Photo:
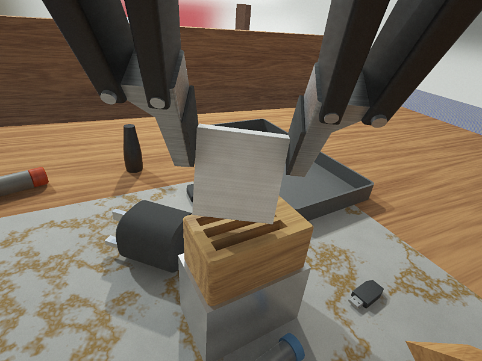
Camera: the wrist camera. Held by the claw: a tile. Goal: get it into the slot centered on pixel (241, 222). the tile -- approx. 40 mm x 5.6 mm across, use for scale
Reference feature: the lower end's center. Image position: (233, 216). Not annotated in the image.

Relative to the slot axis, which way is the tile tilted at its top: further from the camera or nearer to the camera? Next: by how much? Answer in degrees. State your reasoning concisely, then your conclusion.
Lower end at (233, 216)
30 mm back along its center line: (240, 162)
If it were straight, that would be at (237, 163)
The difference has a component of 2.1 px further from the camera
At about 1.02 px/mm, that's 2.1 / 1.02 = 2.1 mm
Its top leans asin(2.1 / 30) = 4° that way, so its lower end points nearer to the camera
=> 4 degrees further

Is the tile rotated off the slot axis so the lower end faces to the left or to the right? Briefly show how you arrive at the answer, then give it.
Lower end at (233, 216)
30 mm back along its center line: (240, 162)
If it were straight, that would be at (237, 163)
The difference has a component of 2.7 px to the right
At about 2.21 px/mm, that's 2.7 / 2.21 = 1.2 mm
Its top leans asin(1.2 / 30) = 2° that way, so its lower end points to the left
=> Left

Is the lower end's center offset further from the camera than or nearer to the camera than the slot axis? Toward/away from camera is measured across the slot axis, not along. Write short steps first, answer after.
Lower end at (233, 216), slot at (241, 222)
Gap along the axis ≈ 5.6 mm
Pushed straight in, it lands at (232, 225)
Its miss has a component of 3.3 px nearer to the camera
Scale that way ≈ 1.24 px/mm
Offset = 3.3 / 1.24 = 2.7 mm
=> Nearer

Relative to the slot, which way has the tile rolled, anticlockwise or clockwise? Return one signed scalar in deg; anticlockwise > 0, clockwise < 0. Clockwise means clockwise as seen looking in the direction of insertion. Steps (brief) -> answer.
Across its lower end, its midline runs from (193, 212) to (272, 221)
Matched to the slot, that would run from (195, 225) to (265, 209)
So it's rolled about 31° clockwise
=> -31

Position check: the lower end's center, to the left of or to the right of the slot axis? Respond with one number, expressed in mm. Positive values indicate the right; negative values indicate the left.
-4.7
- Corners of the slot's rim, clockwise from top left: (202, 229), (270, 209), (277, 216), (207, 237)
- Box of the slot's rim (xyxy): [202, 209, 277, 237]
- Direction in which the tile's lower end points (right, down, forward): [-0.13, 0.89, 0.44]
